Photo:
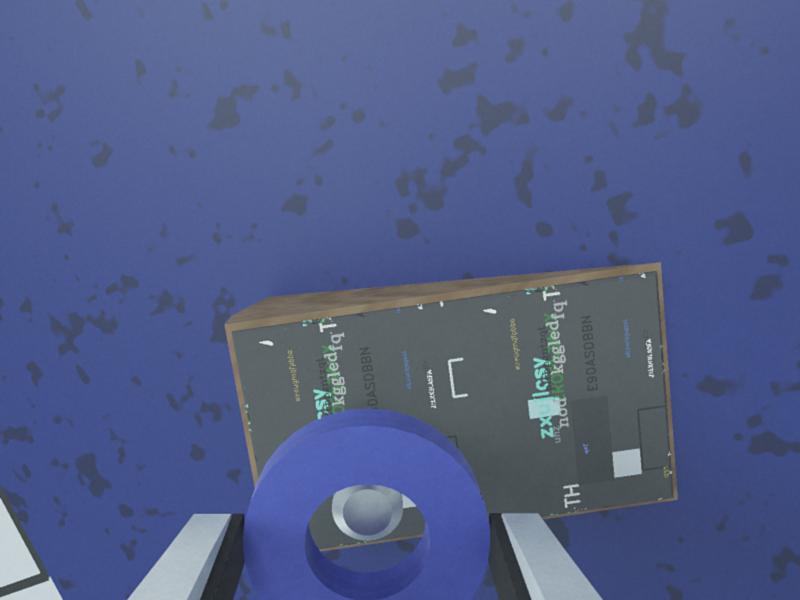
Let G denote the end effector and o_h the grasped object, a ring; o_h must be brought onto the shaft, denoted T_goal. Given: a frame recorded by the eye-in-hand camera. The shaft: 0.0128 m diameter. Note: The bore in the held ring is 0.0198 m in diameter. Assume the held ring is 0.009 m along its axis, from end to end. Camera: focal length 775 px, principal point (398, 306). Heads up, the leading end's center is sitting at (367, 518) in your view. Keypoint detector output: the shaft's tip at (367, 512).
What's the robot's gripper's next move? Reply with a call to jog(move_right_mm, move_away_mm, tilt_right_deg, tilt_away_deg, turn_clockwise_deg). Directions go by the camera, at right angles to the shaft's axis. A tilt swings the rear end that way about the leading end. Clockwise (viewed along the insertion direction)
jog(0.0, 2.3, 0, 0, 0)
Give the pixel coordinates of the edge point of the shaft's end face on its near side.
(367, 489)
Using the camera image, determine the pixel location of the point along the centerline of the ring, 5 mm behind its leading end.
(367, 532)
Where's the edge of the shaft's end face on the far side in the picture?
(367, 535)
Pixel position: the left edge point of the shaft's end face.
(342, 512)
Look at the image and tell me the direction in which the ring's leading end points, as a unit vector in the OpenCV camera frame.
[-0.04, -0.19, 0.98]
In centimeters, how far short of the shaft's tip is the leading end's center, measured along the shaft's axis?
0.7 cm
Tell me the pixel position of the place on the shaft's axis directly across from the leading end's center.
(367, 531)
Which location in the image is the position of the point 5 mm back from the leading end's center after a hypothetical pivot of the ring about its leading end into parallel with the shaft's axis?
(367, 532)
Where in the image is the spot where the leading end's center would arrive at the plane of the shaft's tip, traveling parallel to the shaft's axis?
(367, 500)
